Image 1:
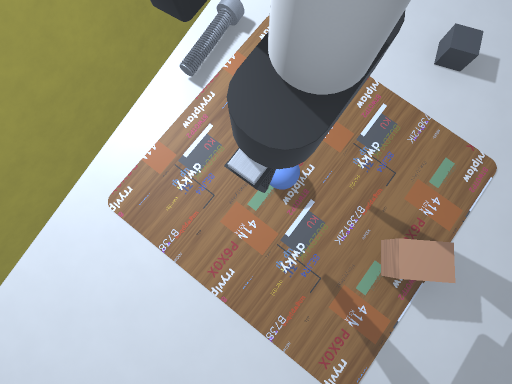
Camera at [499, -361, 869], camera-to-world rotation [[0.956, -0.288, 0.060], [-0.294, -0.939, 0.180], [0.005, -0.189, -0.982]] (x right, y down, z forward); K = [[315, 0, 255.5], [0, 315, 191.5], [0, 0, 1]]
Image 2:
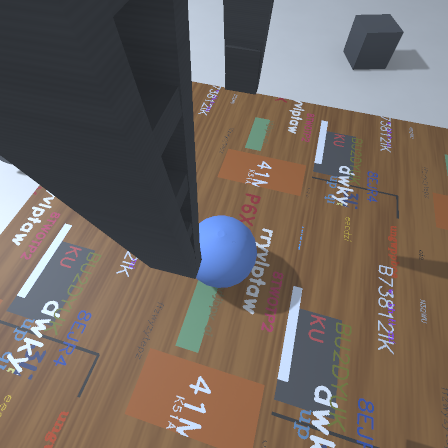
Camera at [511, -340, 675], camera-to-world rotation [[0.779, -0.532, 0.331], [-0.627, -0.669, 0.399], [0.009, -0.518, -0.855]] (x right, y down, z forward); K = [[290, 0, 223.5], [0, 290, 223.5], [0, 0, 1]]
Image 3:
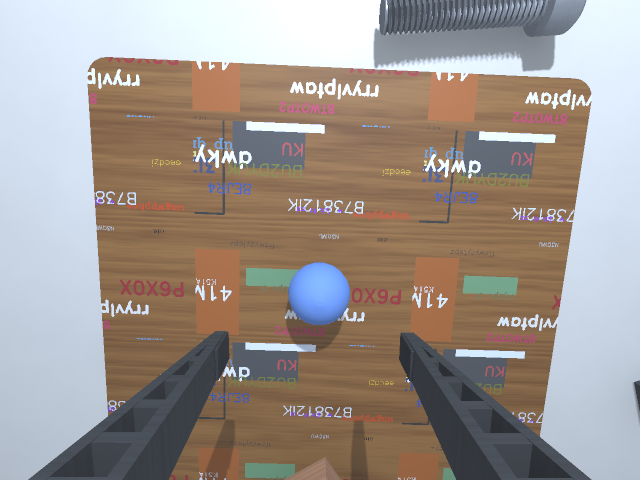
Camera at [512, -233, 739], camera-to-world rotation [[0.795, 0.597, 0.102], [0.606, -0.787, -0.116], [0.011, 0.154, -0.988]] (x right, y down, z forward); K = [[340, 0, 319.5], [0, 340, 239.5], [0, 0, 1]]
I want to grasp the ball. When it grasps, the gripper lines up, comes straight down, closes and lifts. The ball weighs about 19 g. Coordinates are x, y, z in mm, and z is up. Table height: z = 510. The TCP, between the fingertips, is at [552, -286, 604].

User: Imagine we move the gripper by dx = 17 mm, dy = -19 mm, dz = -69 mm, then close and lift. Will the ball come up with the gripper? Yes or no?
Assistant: No

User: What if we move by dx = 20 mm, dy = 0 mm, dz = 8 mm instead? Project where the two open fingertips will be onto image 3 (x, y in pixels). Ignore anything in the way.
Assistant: [264, 381] and [441, 382]

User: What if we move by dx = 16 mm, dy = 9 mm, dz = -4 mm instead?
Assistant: [273, 345] and [438, 346]
